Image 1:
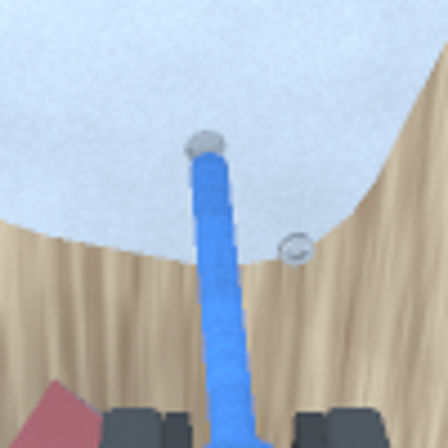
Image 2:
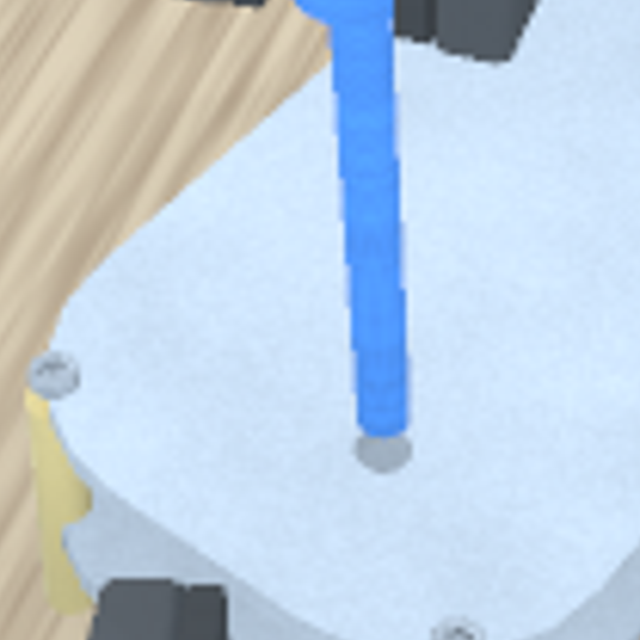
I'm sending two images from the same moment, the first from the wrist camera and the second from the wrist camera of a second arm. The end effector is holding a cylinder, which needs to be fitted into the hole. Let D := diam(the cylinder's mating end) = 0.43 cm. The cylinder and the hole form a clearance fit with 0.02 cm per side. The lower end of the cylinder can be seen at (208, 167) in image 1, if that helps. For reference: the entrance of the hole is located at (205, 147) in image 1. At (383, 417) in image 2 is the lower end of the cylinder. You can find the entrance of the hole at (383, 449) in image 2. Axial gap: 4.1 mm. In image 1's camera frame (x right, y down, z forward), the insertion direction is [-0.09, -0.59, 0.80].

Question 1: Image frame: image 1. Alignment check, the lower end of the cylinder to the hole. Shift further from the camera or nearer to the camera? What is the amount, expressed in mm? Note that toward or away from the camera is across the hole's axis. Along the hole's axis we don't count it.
0.1 mm further

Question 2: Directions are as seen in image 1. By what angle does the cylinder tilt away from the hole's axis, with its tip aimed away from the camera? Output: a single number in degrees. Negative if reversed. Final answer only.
1

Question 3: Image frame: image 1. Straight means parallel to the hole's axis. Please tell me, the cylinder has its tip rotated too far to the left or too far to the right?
Too far to the right.
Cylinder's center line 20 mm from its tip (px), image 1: (219, 283)
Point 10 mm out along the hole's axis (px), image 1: (218, 200)
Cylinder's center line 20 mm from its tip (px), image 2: (373, 248)
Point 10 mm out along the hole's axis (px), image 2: (388, 373)
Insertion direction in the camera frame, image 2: [-0.06, 0.67, 0.74]
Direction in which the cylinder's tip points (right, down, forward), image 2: [0.02, 0.70, 0.72]
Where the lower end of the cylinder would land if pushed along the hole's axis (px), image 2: (381, 447)
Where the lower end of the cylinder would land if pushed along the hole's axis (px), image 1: (203, 146)

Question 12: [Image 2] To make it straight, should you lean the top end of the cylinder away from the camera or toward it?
toward

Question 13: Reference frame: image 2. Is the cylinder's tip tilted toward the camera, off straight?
Yes.

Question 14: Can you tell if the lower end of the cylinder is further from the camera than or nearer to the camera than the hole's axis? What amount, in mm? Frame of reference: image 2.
0.1 mm further
